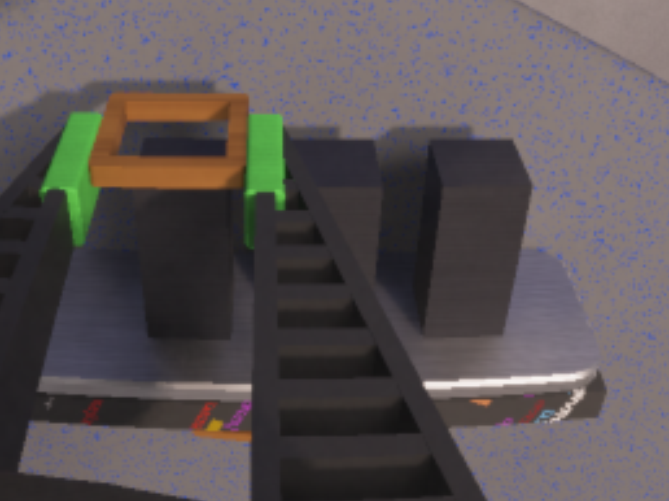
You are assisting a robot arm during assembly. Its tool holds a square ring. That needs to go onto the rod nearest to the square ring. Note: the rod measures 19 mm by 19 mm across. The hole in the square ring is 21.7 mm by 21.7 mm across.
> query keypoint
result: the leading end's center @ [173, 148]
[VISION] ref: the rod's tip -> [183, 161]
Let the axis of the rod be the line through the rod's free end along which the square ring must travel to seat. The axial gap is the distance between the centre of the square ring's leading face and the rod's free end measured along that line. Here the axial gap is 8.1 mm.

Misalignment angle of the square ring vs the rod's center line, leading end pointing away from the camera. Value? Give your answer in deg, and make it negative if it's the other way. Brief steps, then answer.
If it were straight, the square ring would be seen about 59° from end-on
It's seen about 59° from end-on
Its rear end leans 59 - 59 = 0°
Answer: 0

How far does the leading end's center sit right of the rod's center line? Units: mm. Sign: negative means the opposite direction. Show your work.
Leading end at [173, 148], rod at [183, 161]
Gap along the axis ≈ 8.1 mm
Pushed straight on, it lands at [176, 182]
Its miss has a component of 8.5 px left
Scale that way ≈ 4.88 px/mm
Offset = 8.5 / 4.88 = 1.7 mm
Answer: -1.7

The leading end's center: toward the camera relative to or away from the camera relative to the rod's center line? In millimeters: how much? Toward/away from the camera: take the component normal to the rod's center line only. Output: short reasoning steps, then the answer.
Leading end at [173, 148], rod at [183, 161]
Gap along the axis ≈ 8.1 mm
Pushed straight on, it lands at [176, 182]
Its miss has a component of 21.2 px toward the camera
Scale that way ≈ 2.61 px/mm
Offset = 21.2 / 2.61 = 8.1 mm
Answer: Toward, 8.1 mm

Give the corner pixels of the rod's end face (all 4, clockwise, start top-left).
[144, 137], [230, 138], [226, 186], [132, 185]

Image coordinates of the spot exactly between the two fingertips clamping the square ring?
[175, 139]

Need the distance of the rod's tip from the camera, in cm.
18.6 cm

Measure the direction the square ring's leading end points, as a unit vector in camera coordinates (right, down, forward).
[0.00, 0.90, 0.43]

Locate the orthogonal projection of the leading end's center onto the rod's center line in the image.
[181, 127]

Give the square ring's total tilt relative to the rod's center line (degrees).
0°
